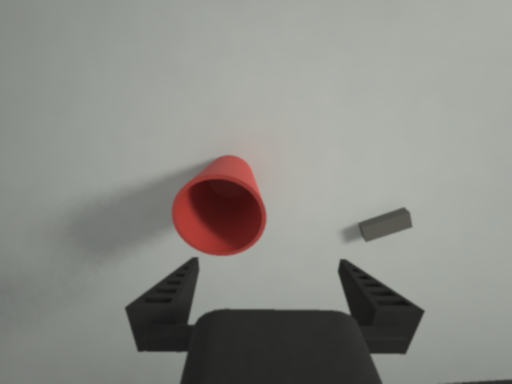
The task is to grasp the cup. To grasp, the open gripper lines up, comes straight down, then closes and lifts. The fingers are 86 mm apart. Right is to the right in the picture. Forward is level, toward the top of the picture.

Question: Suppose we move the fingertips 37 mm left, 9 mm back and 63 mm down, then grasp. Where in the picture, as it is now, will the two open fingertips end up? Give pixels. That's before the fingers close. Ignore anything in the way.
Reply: (172, 221) and (271, 222)

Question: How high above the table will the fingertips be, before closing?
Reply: 68 mm

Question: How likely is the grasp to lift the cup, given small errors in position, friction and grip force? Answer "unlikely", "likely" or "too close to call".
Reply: likely
